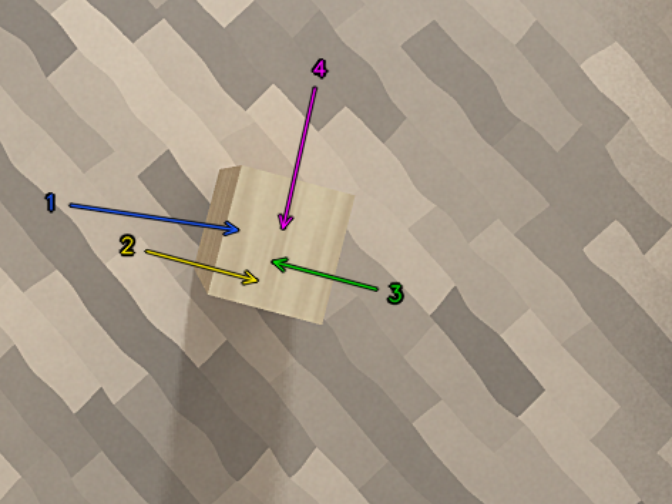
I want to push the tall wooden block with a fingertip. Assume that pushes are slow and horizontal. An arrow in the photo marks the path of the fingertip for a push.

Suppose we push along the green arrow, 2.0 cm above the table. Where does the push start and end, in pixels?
From (376, 289) to (273, 261)

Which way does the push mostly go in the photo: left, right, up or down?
left

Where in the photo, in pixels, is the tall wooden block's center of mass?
(263, 236)

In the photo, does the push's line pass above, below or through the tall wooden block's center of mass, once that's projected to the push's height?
Below it

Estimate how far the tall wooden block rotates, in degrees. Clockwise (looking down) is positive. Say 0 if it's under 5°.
15
